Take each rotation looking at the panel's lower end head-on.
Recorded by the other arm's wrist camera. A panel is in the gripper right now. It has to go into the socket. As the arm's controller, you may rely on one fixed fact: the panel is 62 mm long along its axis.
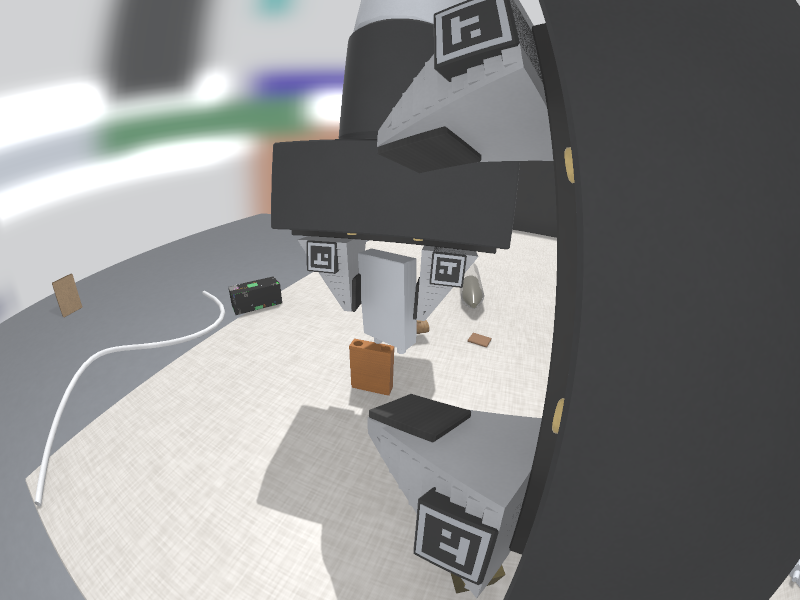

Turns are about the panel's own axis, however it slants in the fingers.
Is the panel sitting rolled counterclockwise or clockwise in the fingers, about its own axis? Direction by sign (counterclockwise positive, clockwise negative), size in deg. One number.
29
